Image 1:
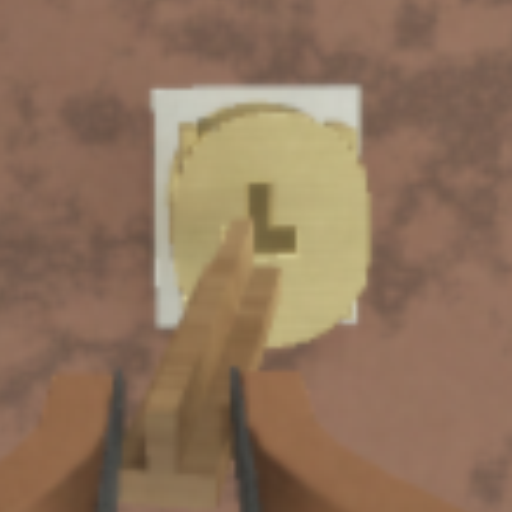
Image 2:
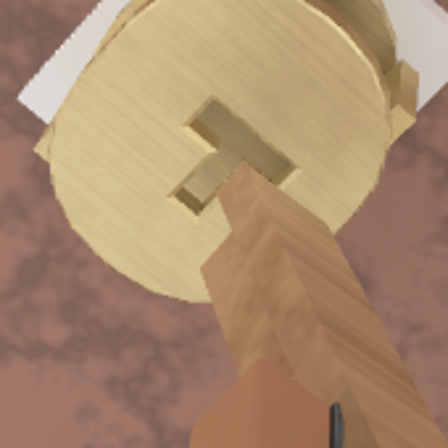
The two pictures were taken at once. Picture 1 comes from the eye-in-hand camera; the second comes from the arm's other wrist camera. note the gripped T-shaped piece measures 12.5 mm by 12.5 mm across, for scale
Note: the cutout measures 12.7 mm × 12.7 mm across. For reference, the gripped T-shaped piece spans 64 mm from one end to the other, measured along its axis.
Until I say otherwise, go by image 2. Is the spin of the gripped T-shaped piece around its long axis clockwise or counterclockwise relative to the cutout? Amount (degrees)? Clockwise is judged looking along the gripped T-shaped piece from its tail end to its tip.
0°
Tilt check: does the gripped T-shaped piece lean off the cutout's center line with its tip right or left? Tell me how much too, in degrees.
left, 17°
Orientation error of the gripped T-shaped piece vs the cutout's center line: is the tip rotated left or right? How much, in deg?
left, 17°
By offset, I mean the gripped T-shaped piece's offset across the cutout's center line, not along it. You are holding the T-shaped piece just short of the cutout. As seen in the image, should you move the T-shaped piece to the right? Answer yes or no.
No
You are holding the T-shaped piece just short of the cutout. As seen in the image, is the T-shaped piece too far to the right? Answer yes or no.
Yes
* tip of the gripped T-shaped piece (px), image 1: [243, 255]
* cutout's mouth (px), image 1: [260, 220]
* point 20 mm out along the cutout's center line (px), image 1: [273, 241]
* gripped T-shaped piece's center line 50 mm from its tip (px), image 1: [184, 401]
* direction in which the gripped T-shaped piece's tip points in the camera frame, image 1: [0.18, -0.32, 0.93]
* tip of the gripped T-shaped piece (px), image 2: [248, 235]
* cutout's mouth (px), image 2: [219, 172]
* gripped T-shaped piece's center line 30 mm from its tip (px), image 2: [306, 367]
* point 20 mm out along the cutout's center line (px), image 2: [195, 242]
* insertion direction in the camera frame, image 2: [0.04, -0.40, 0.92]
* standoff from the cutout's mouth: 16.1 mm
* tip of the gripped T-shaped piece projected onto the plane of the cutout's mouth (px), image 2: [263, 179]
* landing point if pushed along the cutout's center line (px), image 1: [235, 237]
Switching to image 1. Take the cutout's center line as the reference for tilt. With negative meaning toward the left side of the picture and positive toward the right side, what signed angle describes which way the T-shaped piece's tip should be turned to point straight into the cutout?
-13°
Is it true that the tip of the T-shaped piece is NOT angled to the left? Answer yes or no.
yes
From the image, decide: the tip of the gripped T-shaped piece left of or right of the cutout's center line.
left
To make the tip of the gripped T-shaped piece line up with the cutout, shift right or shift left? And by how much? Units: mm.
right, 4.4 mm
